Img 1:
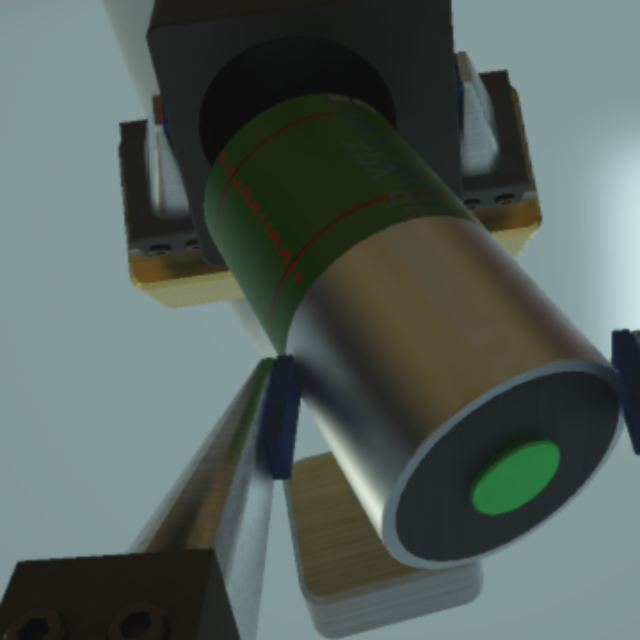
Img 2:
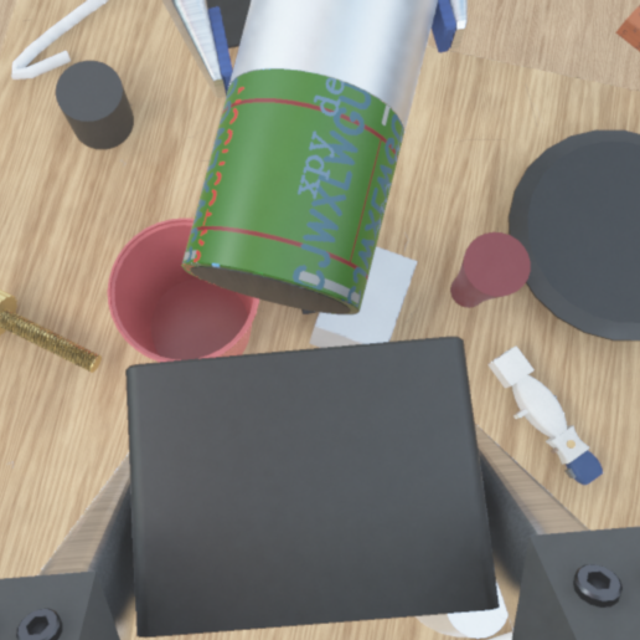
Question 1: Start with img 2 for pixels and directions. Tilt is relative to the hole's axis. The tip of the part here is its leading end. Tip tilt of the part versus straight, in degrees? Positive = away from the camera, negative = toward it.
+8°
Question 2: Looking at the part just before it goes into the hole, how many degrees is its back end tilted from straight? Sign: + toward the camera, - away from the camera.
+8°
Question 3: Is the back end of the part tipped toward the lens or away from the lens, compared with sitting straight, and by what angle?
Toward the lens, 8°
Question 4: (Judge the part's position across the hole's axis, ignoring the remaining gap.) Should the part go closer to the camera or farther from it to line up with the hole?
Farther
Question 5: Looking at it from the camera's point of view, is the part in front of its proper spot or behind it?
front
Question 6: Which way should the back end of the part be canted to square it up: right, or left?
It should be canted left.
